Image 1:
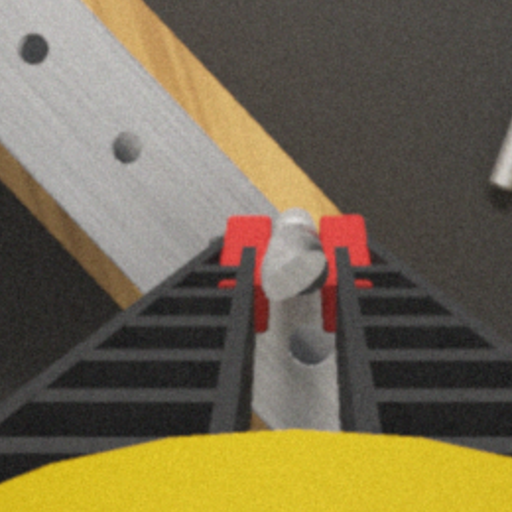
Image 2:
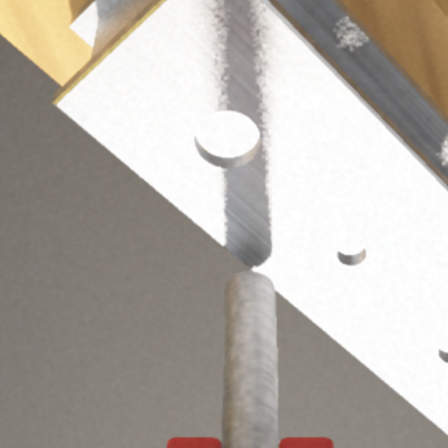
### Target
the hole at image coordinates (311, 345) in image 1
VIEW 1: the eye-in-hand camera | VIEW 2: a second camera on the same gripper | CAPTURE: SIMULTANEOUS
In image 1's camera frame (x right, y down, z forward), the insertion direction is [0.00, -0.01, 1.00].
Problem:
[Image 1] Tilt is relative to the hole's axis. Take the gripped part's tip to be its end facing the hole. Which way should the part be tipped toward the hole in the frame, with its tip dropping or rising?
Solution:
dropping
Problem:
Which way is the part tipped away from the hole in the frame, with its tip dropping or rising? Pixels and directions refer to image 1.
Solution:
rising
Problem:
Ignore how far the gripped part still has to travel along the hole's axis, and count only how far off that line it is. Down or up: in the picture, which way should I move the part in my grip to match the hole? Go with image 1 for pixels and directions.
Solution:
down
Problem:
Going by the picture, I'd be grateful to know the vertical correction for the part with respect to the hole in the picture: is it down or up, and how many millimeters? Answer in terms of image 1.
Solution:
Down, 22 mm
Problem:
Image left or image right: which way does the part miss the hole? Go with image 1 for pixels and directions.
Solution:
Image left
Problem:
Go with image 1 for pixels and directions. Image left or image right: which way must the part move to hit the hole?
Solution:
Image right
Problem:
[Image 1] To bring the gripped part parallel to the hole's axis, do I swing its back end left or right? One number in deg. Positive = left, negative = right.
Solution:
0
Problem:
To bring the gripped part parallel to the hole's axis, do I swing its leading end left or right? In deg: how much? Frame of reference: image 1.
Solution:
0°
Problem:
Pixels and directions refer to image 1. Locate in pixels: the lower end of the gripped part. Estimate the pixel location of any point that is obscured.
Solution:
(295, 226)
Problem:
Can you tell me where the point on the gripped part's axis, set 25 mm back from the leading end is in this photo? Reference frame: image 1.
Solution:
(295, 236)
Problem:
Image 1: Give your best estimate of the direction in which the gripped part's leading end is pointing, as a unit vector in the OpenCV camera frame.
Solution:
[0.00, -0.05, 1.00]
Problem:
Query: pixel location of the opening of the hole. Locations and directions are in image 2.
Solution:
(227, 140)
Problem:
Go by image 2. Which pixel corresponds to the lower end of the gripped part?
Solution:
(250, 287)
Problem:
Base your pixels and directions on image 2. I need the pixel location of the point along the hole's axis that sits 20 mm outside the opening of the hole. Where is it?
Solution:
(223, 238)
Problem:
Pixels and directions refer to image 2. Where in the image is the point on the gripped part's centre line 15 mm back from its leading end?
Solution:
(250, 359)
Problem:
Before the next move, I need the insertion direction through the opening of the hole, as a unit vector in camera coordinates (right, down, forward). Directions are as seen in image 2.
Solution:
[0.00, -0.74, 0.68]
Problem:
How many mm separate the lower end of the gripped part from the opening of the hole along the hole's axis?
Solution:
3 mm
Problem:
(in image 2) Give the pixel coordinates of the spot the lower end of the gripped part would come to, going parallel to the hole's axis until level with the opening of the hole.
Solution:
(250, 275)
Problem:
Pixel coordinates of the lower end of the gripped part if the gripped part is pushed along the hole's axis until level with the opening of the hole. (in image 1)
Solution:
(295, 226)
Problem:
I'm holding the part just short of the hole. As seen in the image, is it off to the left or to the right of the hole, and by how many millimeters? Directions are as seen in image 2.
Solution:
To the right, 3 mm
